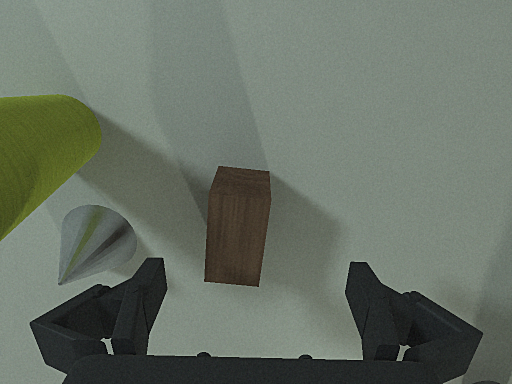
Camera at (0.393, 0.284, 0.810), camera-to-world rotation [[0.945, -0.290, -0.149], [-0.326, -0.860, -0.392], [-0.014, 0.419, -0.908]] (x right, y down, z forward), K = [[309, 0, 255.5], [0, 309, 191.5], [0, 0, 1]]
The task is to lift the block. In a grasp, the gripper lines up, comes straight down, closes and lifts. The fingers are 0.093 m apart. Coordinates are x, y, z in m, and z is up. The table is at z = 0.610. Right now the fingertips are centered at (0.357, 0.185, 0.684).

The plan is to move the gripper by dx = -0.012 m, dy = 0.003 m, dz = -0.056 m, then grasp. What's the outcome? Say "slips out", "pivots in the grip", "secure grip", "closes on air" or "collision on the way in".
secure grip

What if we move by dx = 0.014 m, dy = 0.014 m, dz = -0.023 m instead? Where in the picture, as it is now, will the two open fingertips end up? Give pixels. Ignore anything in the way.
(189, 221) and (356, 225)

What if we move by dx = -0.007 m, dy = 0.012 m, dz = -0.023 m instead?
(156, 234) and (320, 238)

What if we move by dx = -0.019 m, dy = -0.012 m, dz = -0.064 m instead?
(173, 234) and (302, 237)

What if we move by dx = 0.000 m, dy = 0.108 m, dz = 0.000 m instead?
(38, 56) and (286, 60)
